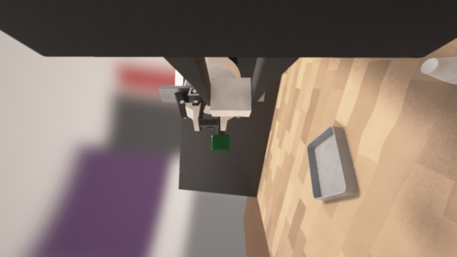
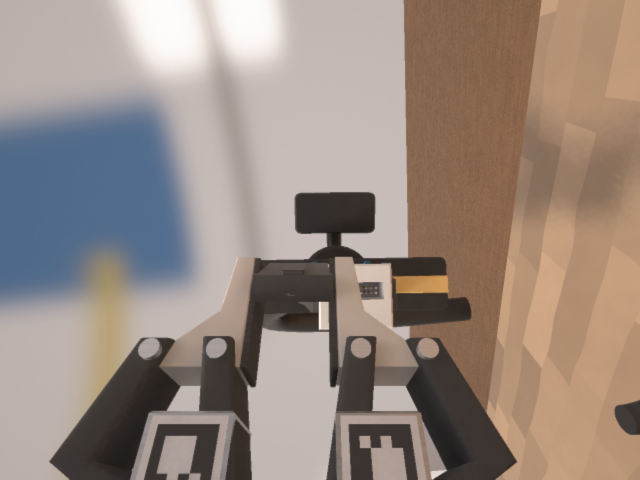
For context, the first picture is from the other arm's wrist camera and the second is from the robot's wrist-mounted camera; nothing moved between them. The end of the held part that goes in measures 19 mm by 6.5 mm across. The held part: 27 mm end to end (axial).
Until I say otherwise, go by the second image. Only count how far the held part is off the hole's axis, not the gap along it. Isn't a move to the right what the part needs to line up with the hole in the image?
Yes

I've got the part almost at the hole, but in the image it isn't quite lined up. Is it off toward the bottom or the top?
top

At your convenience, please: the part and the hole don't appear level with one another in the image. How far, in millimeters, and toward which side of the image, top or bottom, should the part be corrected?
Toward the bottom, 8.0 mm

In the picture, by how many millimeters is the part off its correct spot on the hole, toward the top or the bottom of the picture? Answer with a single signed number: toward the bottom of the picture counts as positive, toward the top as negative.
-8.0 mm

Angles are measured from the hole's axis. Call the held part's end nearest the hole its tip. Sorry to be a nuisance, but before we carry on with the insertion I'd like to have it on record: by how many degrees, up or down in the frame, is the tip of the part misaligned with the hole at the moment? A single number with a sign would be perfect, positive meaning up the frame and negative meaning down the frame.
+8°

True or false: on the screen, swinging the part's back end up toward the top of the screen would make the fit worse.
False
